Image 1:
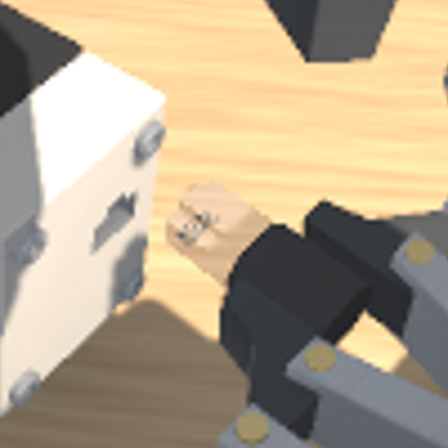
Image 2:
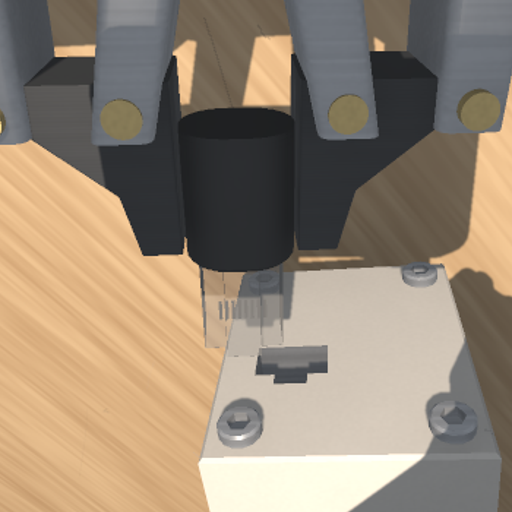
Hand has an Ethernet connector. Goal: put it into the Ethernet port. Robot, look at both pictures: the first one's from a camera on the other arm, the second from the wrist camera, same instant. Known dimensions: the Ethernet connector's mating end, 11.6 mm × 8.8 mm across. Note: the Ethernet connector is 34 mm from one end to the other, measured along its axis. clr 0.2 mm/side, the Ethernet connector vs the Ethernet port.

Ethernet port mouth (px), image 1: [114, 222]
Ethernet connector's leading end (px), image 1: [187, 209]
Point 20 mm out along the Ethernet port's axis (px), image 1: [208, 280]
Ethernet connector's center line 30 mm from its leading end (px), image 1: [324, 309]
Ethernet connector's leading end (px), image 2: [243, 333]
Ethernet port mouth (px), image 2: [292, 360]
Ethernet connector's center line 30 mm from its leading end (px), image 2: [237, 151]
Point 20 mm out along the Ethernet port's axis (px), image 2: [278, 259]
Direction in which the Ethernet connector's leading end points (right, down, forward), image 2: [0.00, 0.87, 0.49]
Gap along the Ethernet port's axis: 10.5 mm
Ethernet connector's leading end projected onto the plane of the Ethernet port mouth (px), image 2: [252, 385]
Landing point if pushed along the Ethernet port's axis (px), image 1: [138, 180]
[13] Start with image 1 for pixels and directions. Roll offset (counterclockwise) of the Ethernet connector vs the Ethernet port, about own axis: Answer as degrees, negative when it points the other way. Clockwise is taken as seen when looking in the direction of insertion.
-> 8.5
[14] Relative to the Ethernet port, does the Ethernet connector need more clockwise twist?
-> Yes.
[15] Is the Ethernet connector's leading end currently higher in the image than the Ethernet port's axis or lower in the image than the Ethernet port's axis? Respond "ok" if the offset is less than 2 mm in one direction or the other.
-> Higher
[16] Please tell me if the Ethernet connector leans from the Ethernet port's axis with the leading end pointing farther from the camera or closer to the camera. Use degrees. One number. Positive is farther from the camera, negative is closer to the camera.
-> 4.0
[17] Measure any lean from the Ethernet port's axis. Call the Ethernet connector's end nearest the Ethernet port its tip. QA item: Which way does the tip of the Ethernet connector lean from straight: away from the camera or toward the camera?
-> The tip leans 4.0° away from the camera.
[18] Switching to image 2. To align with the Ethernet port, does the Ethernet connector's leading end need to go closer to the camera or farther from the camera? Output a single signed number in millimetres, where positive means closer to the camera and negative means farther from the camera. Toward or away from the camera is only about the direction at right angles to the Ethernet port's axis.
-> -4.6
